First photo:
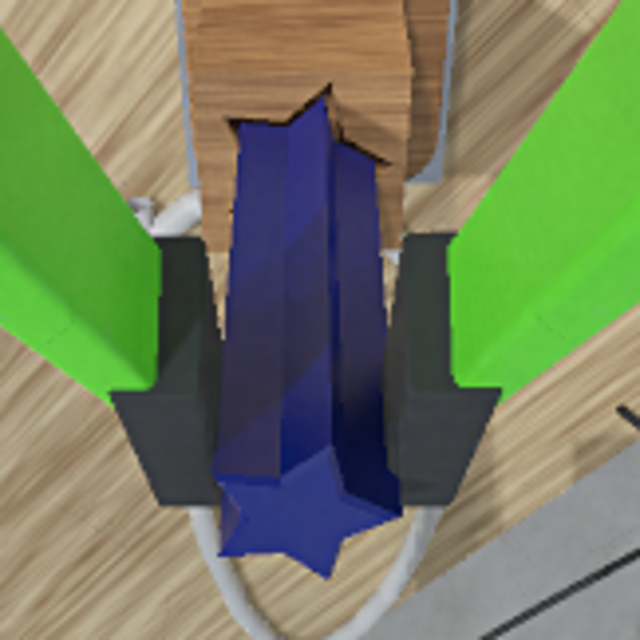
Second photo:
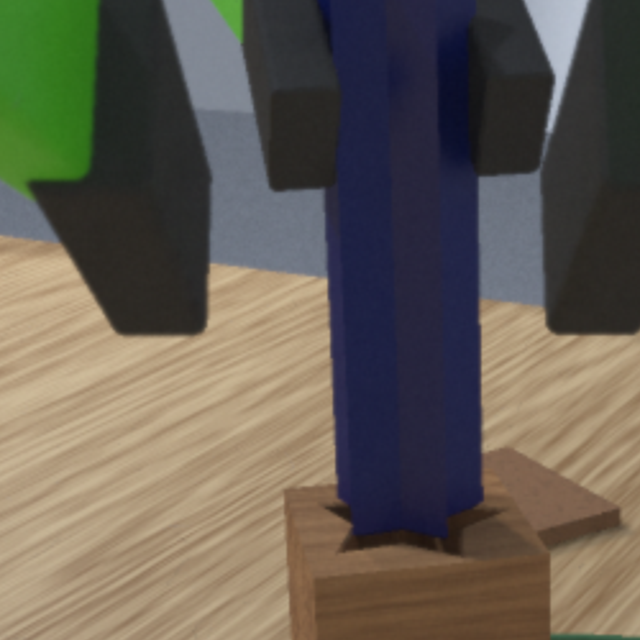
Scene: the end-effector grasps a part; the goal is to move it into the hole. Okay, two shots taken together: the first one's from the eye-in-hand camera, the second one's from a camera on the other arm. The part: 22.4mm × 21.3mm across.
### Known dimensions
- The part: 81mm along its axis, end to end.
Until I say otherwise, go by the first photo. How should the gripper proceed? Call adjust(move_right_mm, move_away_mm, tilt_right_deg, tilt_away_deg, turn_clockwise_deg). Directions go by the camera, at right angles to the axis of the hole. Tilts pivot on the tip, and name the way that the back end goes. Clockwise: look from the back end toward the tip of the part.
adjust(0.0, 1.4, 0, 0, 0)
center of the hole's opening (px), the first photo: (301, 167)
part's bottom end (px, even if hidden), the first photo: (301, 159)
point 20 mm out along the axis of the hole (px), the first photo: (301, 234)
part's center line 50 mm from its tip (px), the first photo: (299, 351)
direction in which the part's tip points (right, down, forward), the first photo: [0.03, -0.70, 0.71]
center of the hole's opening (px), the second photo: (409, 519)
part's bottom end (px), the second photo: (407, 514)
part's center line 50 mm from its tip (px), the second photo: (397, 188)
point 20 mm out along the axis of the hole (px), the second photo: (405, 393)
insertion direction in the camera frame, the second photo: [0.04, 0.96, 0.28]
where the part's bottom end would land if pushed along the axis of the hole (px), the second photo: (407, 515)
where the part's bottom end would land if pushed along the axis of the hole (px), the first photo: (301, 159)
